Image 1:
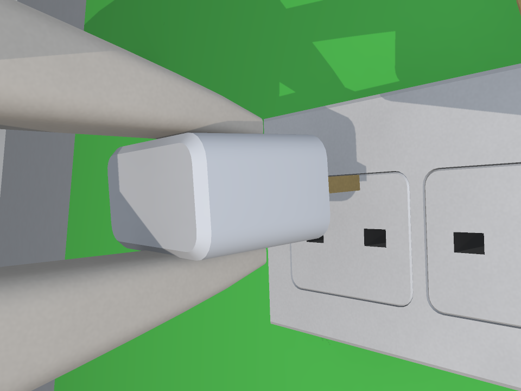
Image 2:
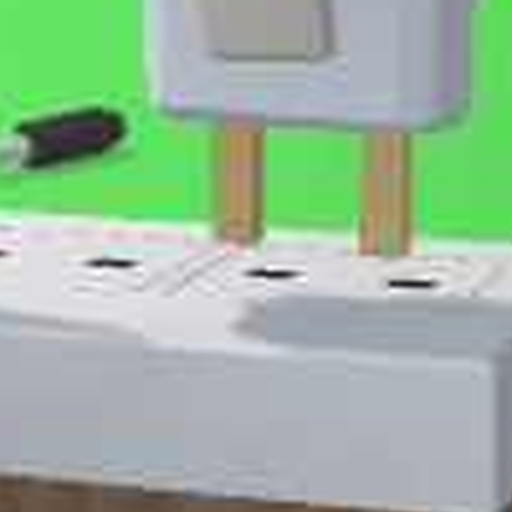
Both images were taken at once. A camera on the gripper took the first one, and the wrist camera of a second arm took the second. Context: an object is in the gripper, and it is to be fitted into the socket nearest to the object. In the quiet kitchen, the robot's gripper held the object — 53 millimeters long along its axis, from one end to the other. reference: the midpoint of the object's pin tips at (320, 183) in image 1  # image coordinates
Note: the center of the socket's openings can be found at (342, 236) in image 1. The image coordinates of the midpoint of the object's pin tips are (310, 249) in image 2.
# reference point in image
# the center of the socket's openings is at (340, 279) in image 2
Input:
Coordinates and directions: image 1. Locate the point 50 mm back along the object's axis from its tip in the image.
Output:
(158, 197)
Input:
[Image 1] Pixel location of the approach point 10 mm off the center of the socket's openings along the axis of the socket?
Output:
(319, 239)
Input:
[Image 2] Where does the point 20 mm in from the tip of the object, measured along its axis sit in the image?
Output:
(311, 104)
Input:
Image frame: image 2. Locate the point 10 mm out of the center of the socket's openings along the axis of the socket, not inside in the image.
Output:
(338, 212)
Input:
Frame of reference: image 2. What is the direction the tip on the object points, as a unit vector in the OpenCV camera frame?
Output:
[-0.04, 0.94, 0.35]
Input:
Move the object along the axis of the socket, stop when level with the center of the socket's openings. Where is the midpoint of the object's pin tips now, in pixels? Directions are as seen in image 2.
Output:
(312, 303)
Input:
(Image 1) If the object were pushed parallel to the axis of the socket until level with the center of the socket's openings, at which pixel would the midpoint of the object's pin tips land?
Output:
(338, 183)
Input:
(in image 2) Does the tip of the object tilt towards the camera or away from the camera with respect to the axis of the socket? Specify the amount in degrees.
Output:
Towards, 2 degrees
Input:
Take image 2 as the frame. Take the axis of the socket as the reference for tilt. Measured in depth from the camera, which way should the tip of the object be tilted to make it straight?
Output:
Away from the camera
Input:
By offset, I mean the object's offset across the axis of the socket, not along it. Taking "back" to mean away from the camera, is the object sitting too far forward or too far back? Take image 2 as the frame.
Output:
too far forward
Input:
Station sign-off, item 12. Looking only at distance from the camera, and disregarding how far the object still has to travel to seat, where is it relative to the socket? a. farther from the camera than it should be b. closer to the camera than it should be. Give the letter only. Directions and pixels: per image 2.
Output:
b
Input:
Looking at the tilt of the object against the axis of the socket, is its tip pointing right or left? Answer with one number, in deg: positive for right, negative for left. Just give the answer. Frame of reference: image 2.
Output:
-2
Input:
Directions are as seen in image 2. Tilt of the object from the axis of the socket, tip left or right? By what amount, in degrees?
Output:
Left, 2 degrees
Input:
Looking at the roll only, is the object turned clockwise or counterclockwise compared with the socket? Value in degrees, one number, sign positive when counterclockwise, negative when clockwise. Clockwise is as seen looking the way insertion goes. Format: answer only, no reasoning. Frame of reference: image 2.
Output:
-1
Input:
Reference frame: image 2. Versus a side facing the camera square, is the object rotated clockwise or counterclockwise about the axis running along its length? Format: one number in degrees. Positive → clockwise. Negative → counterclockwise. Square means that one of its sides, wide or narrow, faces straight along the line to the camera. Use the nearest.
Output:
20
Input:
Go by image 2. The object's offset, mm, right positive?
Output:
-4.2 mm
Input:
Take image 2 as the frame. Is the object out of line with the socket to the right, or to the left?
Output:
left
